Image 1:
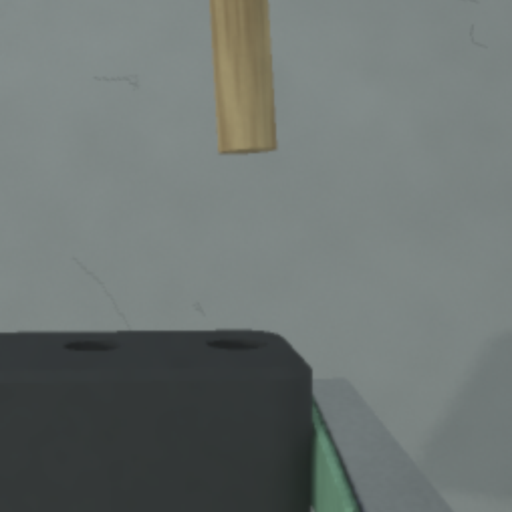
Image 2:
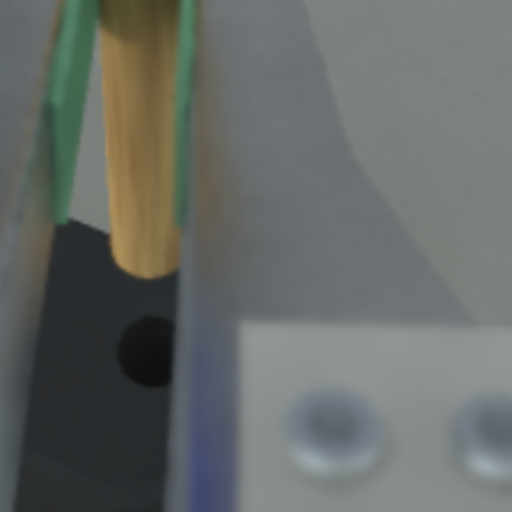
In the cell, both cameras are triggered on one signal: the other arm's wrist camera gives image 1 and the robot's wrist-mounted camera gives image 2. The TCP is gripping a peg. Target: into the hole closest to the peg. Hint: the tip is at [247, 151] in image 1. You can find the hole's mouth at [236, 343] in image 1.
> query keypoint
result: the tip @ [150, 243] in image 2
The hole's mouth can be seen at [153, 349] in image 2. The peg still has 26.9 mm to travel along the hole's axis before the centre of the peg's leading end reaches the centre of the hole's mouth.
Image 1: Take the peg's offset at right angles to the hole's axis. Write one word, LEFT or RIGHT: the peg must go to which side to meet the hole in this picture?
LEFT
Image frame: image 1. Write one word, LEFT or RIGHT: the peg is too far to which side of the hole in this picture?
RIGHT
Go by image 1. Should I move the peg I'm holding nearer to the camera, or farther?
I should move it farther.
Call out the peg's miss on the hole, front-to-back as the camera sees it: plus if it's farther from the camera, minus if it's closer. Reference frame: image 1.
-2 mm
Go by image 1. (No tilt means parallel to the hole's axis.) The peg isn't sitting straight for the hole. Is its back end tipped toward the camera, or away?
Away
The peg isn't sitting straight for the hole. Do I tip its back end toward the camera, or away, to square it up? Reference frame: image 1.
Toward
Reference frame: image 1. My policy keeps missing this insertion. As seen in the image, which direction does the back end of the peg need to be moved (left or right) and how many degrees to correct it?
Right, 4 degrees
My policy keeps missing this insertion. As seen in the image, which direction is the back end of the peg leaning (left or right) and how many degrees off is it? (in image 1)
Left, 4 degrees
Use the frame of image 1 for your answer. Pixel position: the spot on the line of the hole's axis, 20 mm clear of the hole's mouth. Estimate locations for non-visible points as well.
[236, 201]
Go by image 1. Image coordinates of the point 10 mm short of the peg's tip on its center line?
[243, 77]
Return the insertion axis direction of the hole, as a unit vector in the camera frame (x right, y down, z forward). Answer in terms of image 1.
[0.01, 1.00, 0.09]
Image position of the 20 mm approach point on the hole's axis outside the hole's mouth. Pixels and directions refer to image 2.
[150, 256]
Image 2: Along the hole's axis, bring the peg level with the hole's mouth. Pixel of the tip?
[155, 371]
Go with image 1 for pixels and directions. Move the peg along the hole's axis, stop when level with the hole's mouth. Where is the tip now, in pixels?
[246, 346]
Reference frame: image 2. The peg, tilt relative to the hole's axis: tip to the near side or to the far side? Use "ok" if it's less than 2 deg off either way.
Near side
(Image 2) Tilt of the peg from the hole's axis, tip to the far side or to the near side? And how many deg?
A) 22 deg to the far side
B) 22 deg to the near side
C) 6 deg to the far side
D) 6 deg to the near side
D
